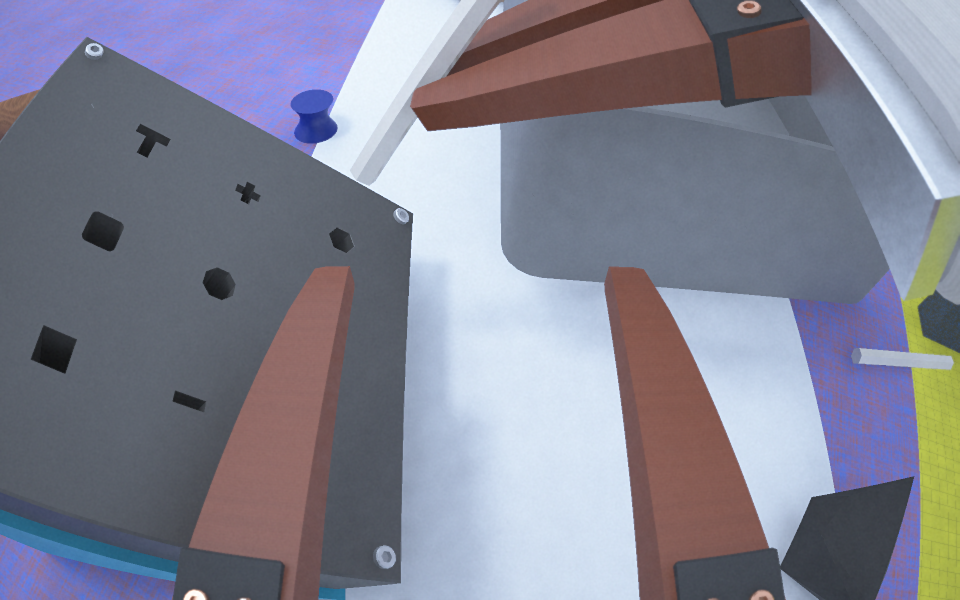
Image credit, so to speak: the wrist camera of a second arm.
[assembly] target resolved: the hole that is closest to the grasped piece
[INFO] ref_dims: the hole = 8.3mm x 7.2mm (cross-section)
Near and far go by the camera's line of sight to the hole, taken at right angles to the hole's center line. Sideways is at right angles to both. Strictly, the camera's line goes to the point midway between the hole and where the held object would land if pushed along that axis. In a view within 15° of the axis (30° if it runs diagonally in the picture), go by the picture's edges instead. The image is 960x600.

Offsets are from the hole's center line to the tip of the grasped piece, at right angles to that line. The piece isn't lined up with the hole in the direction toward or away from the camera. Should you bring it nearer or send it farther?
Farther
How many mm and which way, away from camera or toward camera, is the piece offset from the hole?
3 mm toward the camera.
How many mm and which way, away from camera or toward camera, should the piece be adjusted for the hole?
3 mm away from the camera.
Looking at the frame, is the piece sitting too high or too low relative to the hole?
Too high
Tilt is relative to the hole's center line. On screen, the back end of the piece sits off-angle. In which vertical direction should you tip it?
Down
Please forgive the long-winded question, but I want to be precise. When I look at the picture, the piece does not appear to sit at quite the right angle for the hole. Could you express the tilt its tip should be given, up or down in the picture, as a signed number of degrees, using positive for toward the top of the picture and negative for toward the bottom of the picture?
+11°
